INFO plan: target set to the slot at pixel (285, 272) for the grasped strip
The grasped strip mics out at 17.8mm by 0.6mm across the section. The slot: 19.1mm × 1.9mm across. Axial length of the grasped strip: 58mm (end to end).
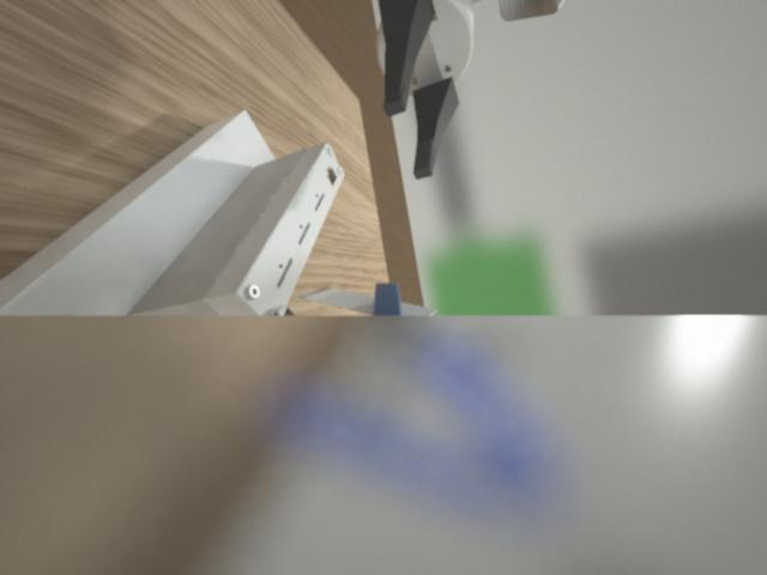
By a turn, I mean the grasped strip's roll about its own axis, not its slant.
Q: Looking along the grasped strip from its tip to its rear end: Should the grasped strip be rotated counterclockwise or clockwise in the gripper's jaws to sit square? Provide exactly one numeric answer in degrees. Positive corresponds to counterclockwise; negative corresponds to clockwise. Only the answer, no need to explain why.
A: 0
